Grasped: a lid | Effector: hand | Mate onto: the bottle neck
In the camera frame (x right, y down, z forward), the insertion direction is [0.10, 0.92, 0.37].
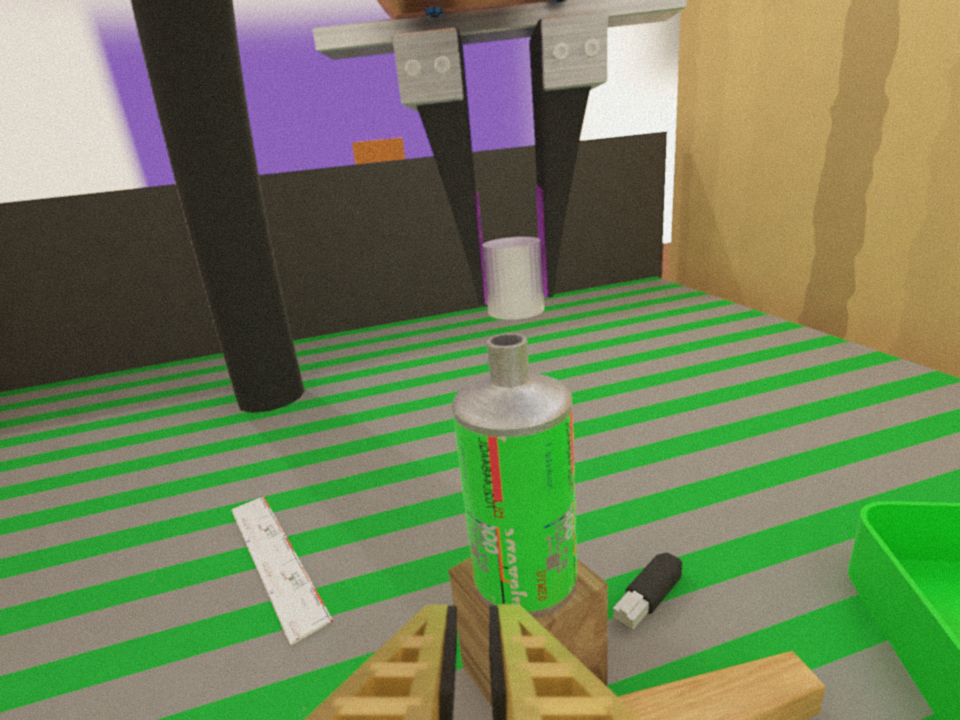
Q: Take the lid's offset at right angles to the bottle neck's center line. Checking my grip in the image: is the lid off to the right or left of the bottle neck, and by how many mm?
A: Right, 4 mm
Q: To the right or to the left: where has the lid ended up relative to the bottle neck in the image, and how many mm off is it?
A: To the right, 4 mm
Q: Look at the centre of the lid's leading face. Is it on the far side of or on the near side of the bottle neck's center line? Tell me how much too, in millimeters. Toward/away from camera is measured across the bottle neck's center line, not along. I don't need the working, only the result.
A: far side, 5 mm
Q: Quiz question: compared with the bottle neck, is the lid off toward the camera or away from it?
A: Away from it
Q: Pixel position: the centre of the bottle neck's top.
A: [506, 340]
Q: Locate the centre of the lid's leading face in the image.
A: [516, 310]
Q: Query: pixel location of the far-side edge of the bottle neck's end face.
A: [506, 333]
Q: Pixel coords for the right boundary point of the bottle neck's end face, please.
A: [526, 338]
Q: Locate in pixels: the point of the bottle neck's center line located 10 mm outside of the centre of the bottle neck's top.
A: [504, 313]
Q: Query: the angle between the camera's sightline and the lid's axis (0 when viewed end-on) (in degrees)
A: 73°
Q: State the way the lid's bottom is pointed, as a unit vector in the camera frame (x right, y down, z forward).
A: [0.10, 0.92, 0.37]
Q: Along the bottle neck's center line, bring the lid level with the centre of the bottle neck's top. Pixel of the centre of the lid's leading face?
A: [517, 334]
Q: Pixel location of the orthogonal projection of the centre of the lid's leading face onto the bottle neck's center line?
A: [504, 315]
